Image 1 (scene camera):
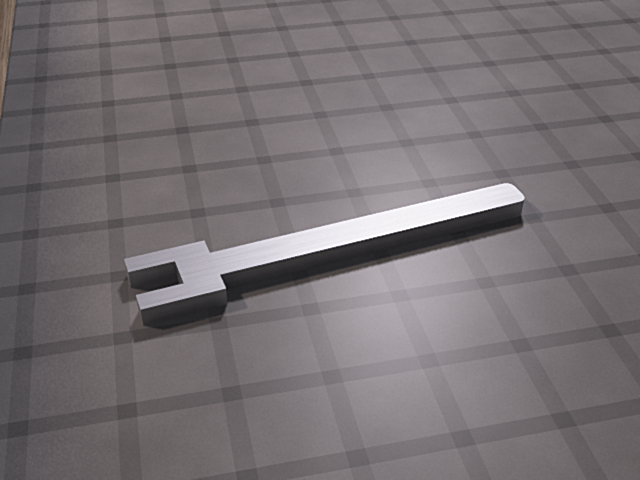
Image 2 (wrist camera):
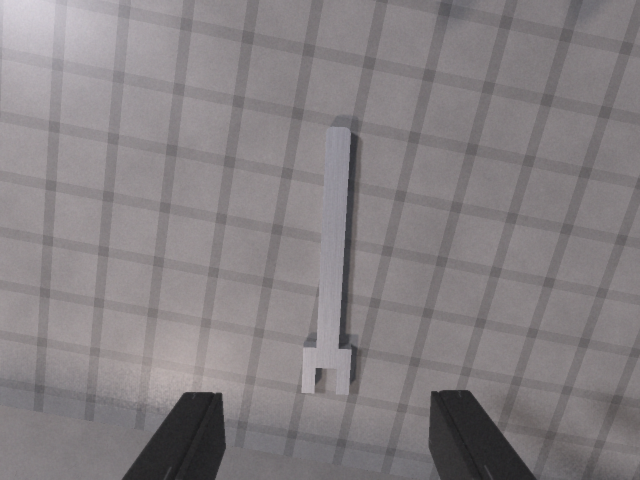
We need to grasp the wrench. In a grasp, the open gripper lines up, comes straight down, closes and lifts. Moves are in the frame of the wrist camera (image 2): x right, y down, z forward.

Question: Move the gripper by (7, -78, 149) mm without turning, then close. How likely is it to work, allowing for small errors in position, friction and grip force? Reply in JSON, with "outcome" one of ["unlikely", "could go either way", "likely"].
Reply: {"outcome": "could go either way"}

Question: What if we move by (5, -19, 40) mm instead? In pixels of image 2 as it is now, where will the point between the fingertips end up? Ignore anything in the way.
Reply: (337, 320)

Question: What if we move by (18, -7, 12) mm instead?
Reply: (385, 378)

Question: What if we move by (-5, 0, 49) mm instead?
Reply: (311, 362)

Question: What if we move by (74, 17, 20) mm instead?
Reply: (550, 441)

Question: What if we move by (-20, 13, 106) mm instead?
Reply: (286, 352)

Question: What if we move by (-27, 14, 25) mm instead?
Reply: (247, 424)

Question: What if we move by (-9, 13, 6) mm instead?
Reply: (296, 454)

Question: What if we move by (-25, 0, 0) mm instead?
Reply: (235, 419)
